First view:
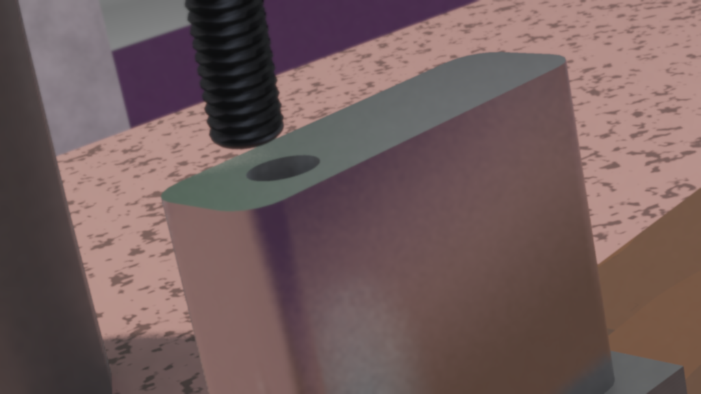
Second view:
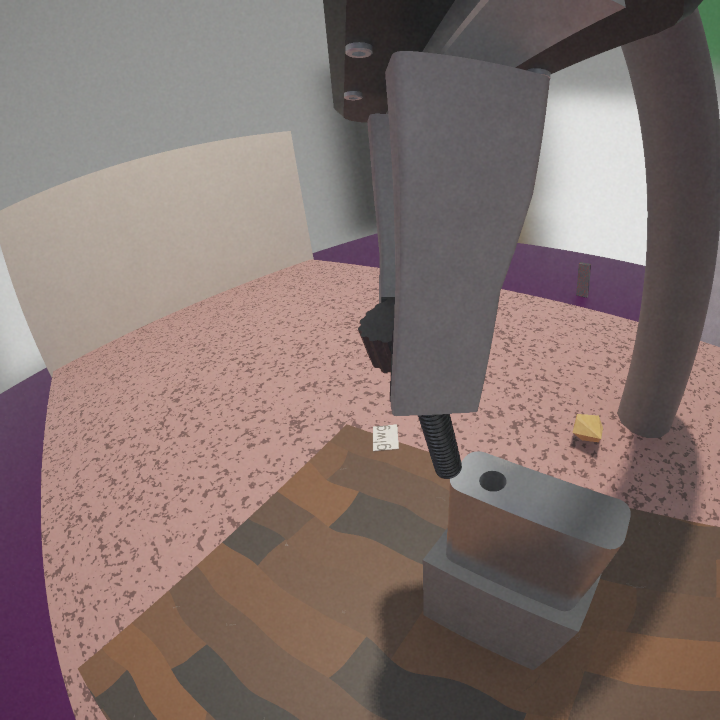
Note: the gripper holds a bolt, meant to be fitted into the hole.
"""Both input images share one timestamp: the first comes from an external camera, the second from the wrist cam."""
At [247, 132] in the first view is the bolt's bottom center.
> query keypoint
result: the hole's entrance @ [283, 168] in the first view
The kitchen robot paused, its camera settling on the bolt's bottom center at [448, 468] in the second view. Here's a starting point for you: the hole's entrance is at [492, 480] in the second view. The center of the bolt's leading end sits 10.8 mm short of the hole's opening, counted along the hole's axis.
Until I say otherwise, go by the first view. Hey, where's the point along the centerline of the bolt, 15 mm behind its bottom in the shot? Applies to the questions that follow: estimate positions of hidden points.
[228, 26]

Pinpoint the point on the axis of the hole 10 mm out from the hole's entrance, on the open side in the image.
[268, 100]

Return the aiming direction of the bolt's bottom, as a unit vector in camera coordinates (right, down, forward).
[0.12, 0.86, 0.49]

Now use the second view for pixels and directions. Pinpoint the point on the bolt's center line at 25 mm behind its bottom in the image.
[435, 421]

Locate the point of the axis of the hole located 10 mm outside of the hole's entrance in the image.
[495, 463]

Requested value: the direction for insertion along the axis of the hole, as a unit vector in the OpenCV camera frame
[0.14, 0.86, 0.49]

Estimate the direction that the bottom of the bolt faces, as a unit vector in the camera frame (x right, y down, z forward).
[0.33, 0.78, 0.53]

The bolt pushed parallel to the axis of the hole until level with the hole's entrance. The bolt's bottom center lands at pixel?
[448, 487]

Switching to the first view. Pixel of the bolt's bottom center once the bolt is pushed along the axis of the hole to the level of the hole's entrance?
[264, 210]

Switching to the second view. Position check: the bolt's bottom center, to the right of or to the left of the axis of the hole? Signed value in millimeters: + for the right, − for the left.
-16.9

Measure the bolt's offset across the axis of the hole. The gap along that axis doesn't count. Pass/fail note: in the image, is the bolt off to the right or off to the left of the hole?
Off to the left

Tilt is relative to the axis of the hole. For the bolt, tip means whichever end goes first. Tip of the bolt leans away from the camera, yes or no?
Yes

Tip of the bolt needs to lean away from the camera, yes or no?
No

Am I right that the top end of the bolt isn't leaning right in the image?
Yes

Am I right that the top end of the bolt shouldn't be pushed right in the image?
No

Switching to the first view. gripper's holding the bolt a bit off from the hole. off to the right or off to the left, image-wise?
to the left

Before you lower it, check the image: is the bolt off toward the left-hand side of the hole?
Yes
